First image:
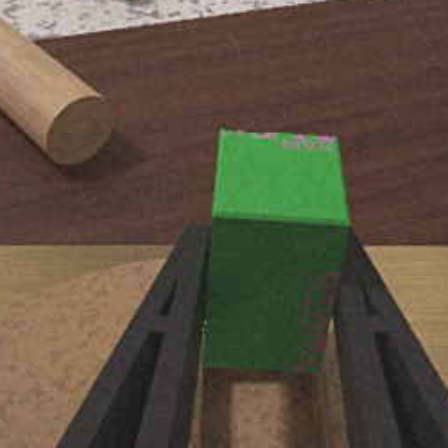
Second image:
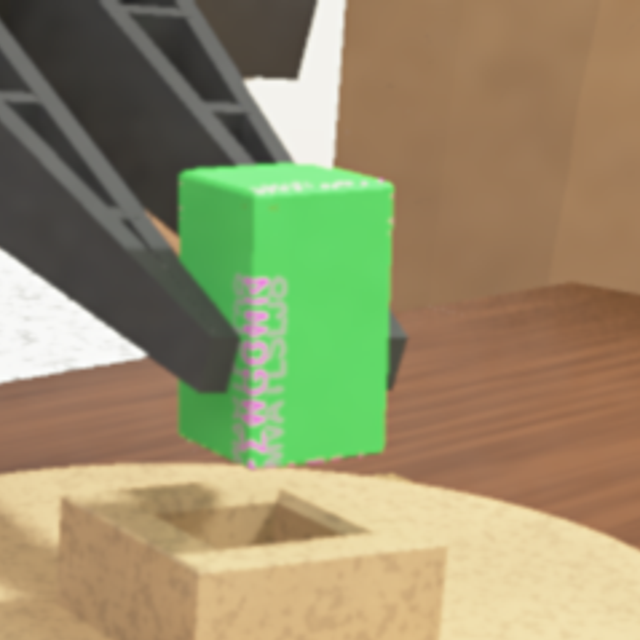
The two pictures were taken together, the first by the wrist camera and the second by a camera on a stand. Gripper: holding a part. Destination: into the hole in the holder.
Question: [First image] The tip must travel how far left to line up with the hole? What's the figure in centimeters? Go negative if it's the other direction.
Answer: -0.06
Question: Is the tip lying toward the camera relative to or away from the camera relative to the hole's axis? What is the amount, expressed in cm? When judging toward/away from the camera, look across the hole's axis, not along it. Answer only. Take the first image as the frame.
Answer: Away, 0.54 cm
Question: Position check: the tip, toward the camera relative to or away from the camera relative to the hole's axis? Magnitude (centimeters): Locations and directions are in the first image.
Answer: Away, 0.54 cm
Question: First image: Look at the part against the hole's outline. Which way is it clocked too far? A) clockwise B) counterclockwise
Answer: A
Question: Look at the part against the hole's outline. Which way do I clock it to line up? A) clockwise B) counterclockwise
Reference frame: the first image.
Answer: B
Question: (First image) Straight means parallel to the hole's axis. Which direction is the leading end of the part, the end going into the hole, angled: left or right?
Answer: left
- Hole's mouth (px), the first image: (260, 389)
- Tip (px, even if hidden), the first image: (261, 320)
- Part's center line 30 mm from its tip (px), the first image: (278, 189)
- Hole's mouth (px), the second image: (250, 517)
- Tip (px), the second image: (279, 445)
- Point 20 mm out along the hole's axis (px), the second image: (260, 365)
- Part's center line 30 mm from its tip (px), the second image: (284, 206)
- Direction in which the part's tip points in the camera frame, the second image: [-0.01, 0.94, 0.33]
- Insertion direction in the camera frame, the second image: [-0.06, 0.95, 0.32]
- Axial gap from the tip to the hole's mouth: 1.08 cm
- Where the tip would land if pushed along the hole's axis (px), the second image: (273, 528)
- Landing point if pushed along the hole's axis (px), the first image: (259, 361)
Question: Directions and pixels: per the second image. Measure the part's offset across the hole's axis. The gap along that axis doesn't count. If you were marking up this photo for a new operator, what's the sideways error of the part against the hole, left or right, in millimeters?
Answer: Right, 3.0 mm
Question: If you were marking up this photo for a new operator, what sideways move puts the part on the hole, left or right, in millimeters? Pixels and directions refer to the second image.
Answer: Left, 3.0 mm
